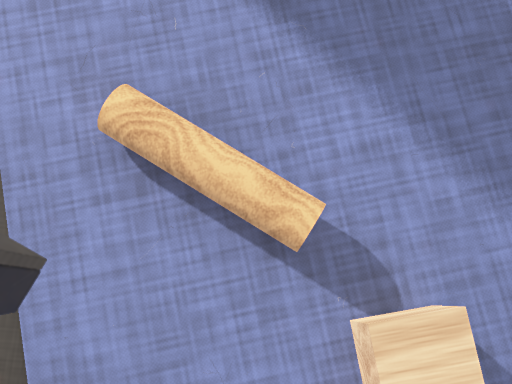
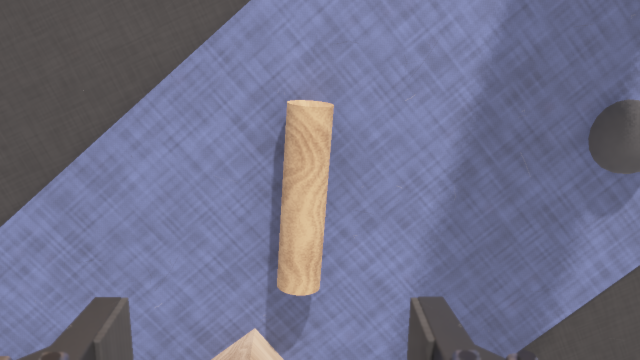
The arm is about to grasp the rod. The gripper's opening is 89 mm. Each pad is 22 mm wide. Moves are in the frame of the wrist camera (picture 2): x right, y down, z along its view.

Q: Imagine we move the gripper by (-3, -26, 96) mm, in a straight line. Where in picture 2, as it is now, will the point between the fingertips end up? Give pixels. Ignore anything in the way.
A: (282, 223)

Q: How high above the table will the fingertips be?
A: 57 mm

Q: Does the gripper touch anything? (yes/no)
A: no

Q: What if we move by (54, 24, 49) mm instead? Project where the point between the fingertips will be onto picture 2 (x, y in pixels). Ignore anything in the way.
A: (412, 355)

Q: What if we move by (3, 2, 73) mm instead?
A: (291, 288)

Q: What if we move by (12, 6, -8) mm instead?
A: (308, 355)

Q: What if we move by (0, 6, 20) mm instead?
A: (275, 330)

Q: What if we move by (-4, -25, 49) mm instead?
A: (272, 234)

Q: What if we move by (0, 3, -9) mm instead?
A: (268, 346)
